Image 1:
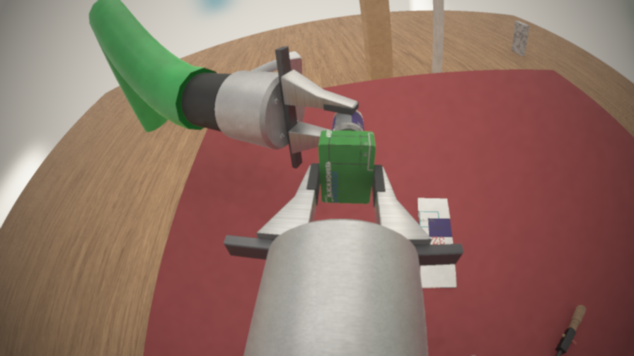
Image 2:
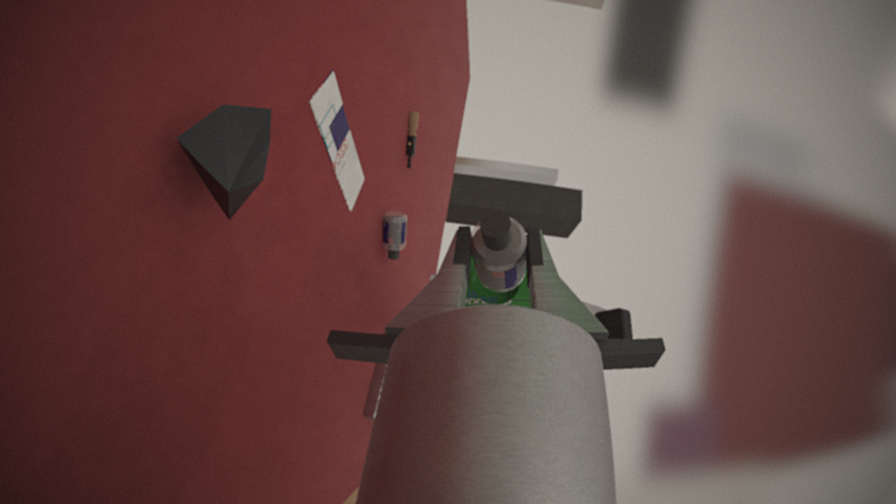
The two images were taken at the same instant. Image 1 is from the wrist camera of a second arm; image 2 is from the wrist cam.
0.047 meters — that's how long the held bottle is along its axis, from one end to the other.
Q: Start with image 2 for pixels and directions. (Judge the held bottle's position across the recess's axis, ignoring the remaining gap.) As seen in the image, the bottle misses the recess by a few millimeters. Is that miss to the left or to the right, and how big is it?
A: To the right, 2.6 mm

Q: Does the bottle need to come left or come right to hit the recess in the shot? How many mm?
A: Left, 2.6 mm

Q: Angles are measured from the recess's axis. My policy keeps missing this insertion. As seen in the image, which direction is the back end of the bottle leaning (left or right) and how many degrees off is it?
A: Left, 3.3 degrees

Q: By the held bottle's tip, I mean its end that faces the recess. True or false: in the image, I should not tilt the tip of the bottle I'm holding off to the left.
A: False

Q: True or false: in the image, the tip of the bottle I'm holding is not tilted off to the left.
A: True
